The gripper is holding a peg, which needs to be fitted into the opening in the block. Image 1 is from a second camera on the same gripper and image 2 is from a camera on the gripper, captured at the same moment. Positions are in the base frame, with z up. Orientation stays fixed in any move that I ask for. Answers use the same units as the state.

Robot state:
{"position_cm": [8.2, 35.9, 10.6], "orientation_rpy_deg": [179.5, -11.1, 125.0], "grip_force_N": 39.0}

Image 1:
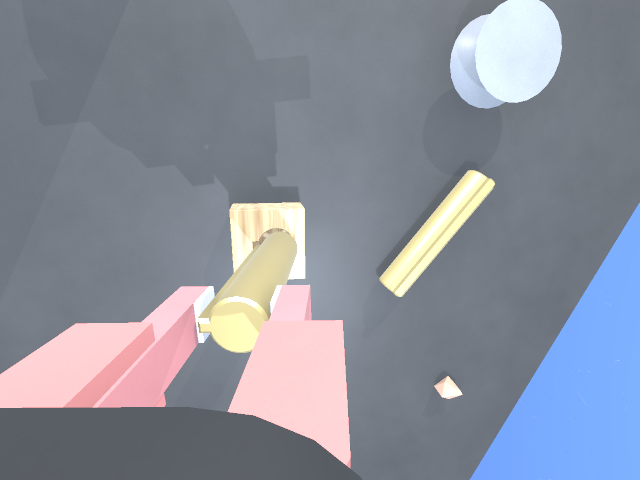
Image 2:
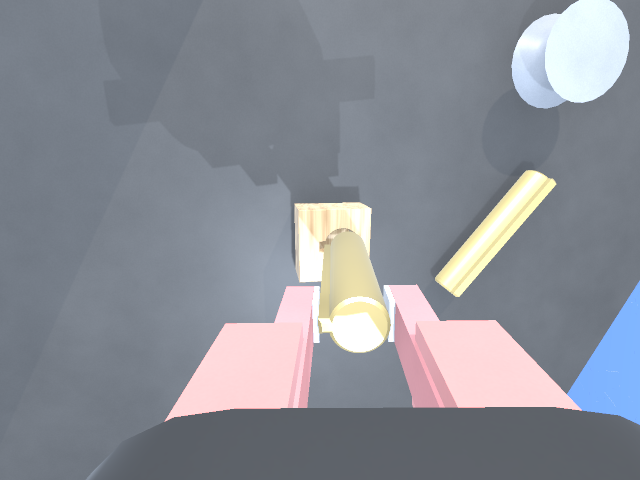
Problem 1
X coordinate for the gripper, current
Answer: 8.2
